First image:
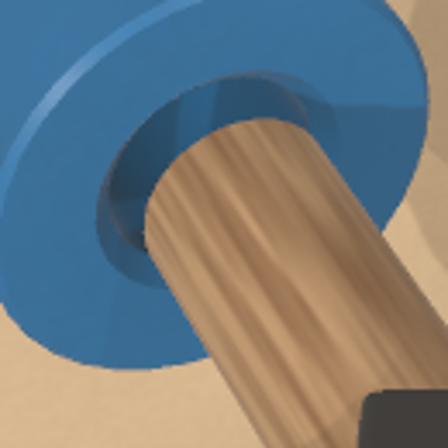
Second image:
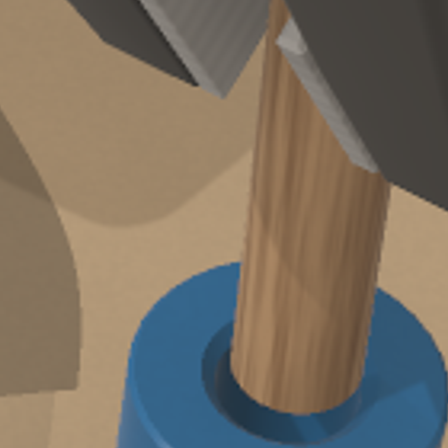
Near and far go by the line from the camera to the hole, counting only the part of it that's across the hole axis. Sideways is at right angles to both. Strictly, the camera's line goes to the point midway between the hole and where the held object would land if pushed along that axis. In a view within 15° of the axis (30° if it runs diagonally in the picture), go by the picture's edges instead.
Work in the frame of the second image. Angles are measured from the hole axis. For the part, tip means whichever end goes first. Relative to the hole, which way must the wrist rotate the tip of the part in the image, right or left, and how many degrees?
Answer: Left, 2.1 degrees

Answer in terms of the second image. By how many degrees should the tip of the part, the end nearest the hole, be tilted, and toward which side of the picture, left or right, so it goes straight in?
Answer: 2.1° to the left

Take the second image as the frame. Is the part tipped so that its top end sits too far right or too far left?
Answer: left
